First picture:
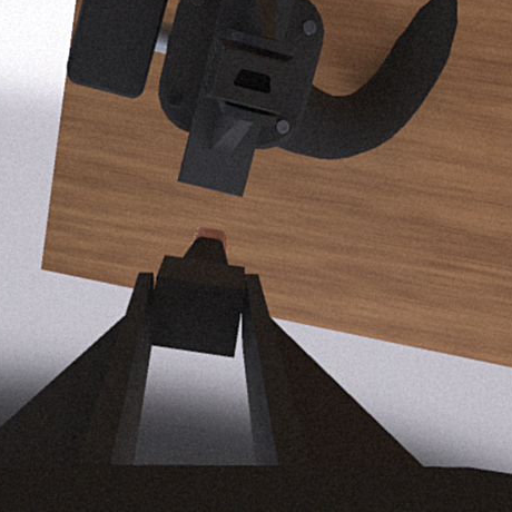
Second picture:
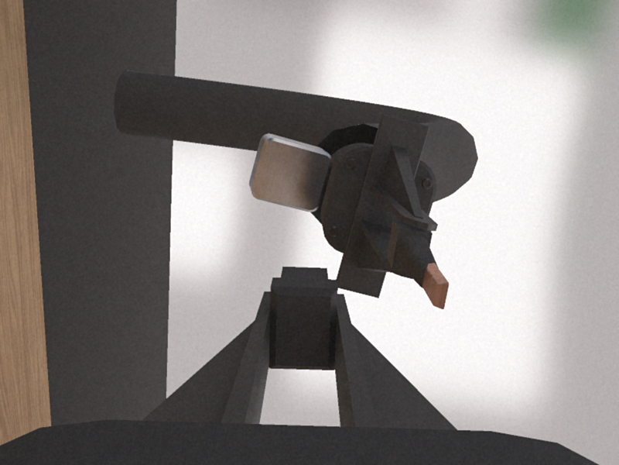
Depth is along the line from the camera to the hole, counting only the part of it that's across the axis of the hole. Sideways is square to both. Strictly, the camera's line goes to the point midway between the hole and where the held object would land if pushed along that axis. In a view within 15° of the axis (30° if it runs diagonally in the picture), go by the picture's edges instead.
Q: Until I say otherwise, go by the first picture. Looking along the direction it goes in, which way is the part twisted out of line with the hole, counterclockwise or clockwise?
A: It's twisted 6° counterclockwise out of line.
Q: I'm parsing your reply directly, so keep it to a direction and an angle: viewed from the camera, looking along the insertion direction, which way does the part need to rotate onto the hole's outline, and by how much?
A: clockwise 6°
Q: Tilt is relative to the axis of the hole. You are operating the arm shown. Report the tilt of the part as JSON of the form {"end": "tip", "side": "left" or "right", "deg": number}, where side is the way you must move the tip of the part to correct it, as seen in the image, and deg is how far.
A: {"end": "tip", "side": "left", "deg": 3}
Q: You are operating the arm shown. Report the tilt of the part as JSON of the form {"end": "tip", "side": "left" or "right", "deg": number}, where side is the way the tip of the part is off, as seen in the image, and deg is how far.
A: {"end": "tip", "side": "right", "deg": 3}
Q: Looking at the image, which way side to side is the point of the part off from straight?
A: Right
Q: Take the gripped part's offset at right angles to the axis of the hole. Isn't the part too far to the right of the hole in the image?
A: No
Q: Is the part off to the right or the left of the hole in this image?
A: The left
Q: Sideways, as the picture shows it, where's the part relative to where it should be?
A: Too far left
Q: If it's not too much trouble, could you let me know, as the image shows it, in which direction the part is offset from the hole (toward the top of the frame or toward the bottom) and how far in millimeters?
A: Toward the bottom of the frame, 33.4 mm
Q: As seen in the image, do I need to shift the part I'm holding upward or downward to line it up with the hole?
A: upward
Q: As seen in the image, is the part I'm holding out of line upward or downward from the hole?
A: downward
